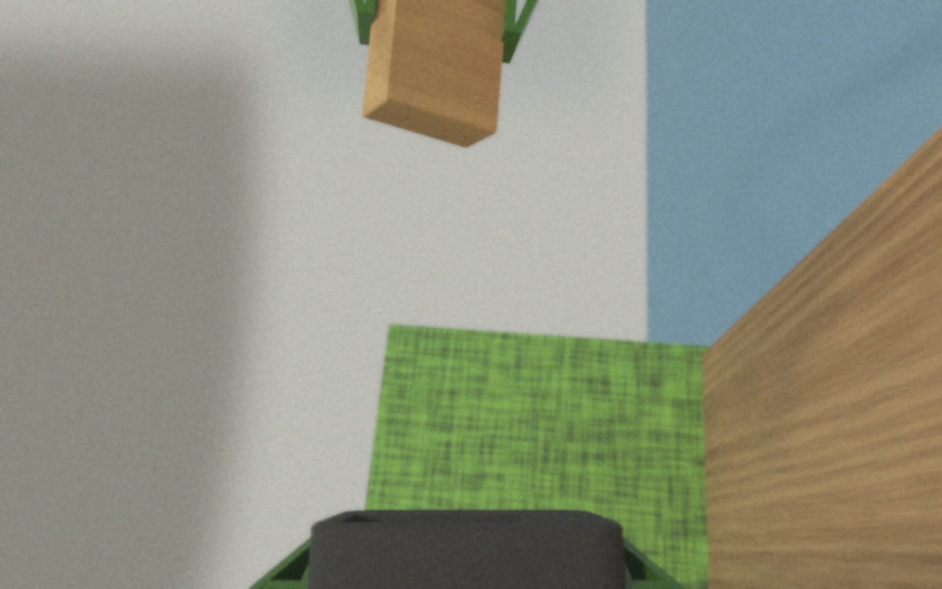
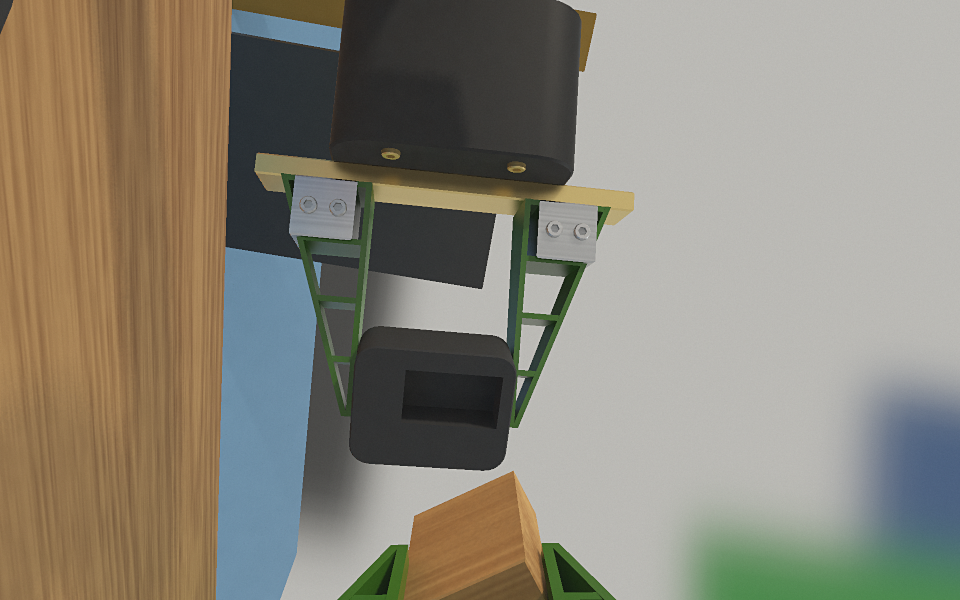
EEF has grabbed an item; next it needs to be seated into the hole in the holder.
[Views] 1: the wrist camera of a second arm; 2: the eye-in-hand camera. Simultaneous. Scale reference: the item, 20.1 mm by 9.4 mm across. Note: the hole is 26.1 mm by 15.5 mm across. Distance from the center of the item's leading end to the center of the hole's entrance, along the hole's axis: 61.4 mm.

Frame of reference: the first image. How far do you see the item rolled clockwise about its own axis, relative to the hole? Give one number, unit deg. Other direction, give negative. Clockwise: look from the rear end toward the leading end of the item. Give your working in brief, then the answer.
Across its leading end, its midline runs from (373, 108) to (481, 141)
Matched to the hole, that would run from (368, 121) to (491, 130)
So it's rolled about 32° counterclockwise
Answer: -32

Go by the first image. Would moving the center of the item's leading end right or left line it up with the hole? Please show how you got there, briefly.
Leading end at (429, 126), hole at (434, 518)
Gap along the axis ≈ 61.4 mm
Pushed straight in, it lands at (424, 521)
Its miss has a component of 9.8 px left
Scale that way ≈ 6.85 px/mm
Offset = 9.8 / 6.85 = 1.4 mm
Answer: Right

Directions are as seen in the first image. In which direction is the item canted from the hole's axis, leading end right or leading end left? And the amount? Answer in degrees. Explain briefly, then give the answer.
Leading end at (429, 126)
20 mm back along its center line: (440, 12)
If it were straight, that would be at (431, 19)
The difference has a component of 8.5 px right
At about 5.94 px/mm, that's 8.5 / 5.94 = 1.4 mm
Its rear end leans asin(1.4 / 20) = 4° that way, so its leading end points left
Answer: Left, 4 degrees

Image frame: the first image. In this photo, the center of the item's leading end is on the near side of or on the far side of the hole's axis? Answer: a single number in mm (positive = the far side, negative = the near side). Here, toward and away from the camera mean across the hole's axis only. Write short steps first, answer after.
The first image: leading end at (429, 126), hole at (434, 518)
The second image: leading end at (474, 513), hole at (451, 400)
Let g be the gap along the axis, d the offset away from the first image's camera, and s the offset to the right in the first image
s ≈ -1.4 mm
In the first image it looks 60.8 mm out along the axis: 1.0 g + 0.07 d = 60.8
In the second image it looks 20.9 mm out along the axis: 0.43 g + 0.89 d - 0.12 s = 20.9
Solving: g = 61.2 mm, d = -6.3 mm
Answer: -6.3

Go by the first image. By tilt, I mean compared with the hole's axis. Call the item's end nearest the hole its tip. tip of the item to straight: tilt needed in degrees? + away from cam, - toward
-6°

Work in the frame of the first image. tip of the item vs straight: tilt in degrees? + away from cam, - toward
+6°
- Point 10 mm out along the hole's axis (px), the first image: (434, 450)
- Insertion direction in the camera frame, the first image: [0.00, 0.97, -0.24]
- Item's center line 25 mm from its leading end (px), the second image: (475, 598)
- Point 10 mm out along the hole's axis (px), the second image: (453, 417)
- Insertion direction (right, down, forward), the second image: [-0.07, -0.30, 0.95]
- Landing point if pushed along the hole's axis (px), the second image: (458, 377)

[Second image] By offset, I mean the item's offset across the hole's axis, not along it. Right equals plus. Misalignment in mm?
2.4 mm

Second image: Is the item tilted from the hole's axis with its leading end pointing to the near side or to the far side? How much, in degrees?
Far side, 6 degrees
